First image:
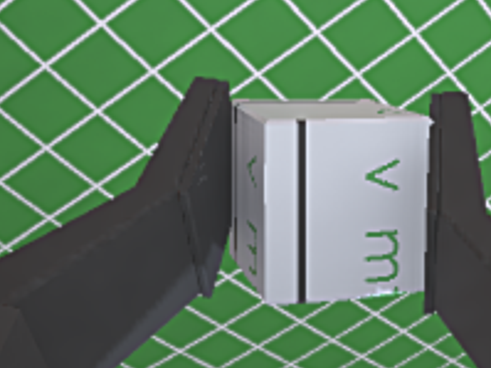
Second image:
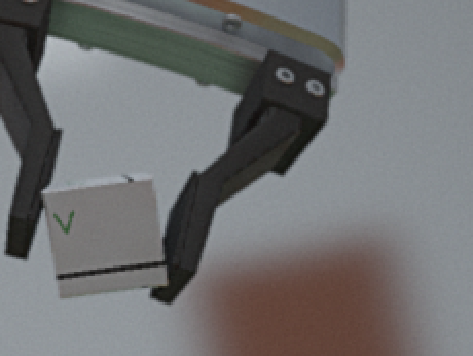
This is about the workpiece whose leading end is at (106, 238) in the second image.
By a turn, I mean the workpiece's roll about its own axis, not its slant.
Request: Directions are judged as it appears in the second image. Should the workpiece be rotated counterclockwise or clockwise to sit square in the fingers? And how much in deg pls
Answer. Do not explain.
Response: 25 degrees clockwise
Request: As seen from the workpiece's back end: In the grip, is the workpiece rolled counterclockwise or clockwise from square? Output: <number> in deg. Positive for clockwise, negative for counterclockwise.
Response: +25
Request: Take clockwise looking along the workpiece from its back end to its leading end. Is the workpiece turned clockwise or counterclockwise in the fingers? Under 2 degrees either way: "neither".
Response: Clockwise
